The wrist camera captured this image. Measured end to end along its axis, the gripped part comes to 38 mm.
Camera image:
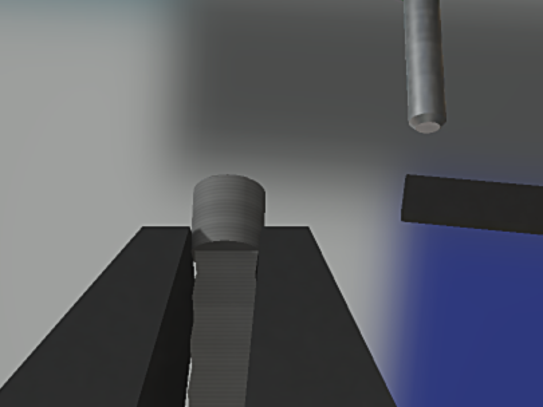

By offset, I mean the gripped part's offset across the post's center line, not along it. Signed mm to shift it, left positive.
-27.1 mm

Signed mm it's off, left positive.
27.1 mm

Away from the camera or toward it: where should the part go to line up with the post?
Toward it

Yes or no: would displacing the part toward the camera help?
Yes

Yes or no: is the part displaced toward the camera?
No

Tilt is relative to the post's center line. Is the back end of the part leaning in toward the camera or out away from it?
toward
